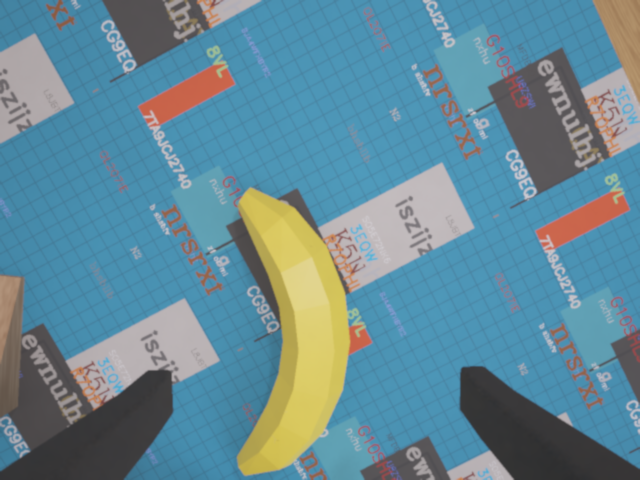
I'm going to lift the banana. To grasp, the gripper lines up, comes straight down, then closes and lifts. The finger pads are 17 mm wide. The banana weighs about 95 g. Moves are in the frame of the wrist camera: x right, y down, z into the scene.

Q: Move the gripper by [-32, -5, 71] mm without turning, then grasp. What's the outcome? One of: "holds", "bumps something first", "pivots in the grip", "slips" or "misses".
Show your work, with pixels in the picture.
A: Open fingertips: [156, 336] and [355, 334]
Their height above the table: 12 mm
Way in: clear.
The fingers overlap it by 18 mm from their tips.
Width at the pads: 35 mm
Once gripped, the pads press on it head-on.
Weight: about 95 g
Center of mass: [298, 340], 9 mm horizontally from the middle of where it's gripped
The pads can hold that.
Answer: holds

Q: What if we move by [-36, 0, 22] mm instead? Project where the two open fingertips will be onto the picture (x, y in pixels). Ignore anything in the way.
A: [102, 374] and [356, 371]

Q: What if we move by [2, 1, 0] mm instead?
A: [177, 396] and [465, 393]

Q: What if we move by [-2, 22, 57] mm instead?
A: [206, 397] and [418, 394]

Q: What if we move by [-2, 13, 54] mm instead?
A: [205, 381] and [421, 379]
